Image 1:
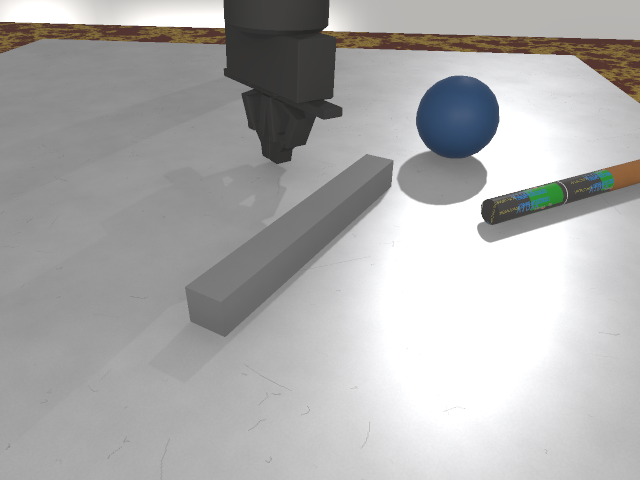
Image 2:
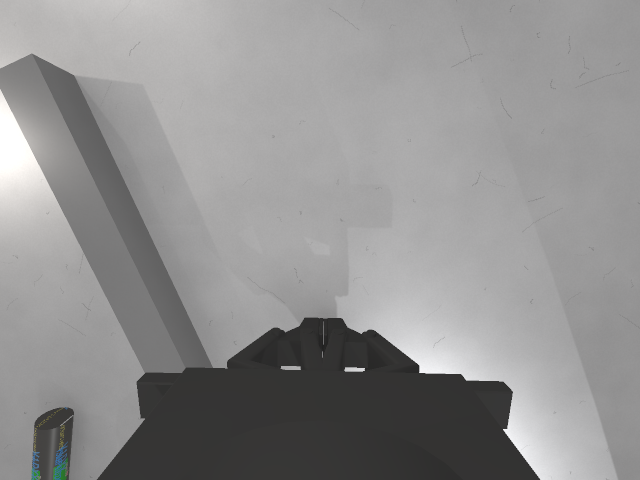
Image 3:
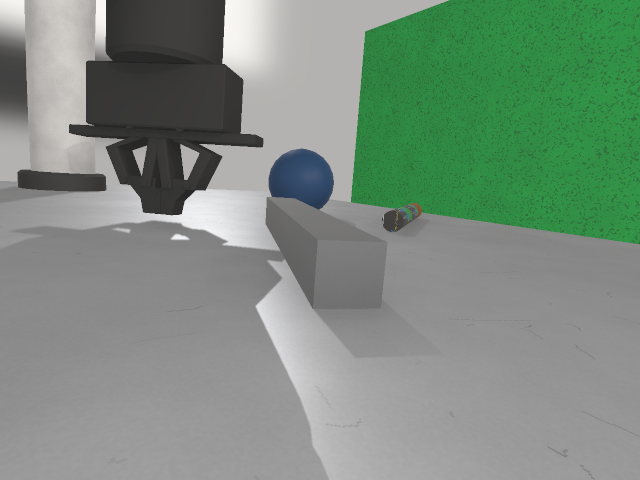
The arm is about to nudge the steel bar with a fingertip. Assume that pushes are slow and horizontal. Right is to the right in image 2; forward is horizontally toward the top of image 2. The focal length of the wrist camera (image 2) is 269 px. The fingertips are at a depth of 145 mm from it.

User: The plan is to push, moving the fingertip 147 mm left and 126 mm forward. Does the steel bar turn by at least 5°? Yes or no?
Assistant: Yes

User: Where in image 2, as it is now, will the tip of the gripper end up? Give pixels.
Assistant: (23, 81)
